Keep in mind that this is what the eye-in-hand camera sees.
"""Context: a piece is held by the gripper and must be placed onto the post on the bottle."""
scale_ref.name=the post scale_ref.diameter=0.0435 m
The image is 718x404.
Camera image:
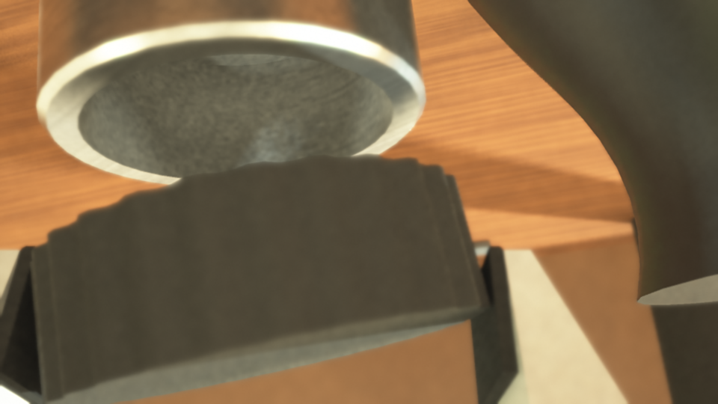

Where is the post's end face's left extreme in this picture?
x=54, y=139
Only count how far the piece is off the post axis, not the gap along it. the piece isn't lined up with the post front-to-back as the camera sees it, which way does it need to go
forward, toward the camera
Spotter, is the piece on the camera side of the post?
No
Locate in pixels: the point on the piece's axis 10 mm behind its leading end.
x=272, y=315
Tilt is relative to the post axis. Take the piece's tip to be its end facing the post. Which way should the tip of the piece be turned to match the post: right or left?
Right
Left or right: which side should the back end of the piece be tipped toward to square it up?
Left
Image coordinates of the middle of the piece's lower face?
x=257, y=236
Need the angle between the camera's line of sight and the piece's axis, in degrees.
76
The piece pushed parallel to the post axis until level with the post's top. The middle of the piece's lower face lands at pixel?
x=251, y=155
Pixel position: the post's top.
x=242, y=130
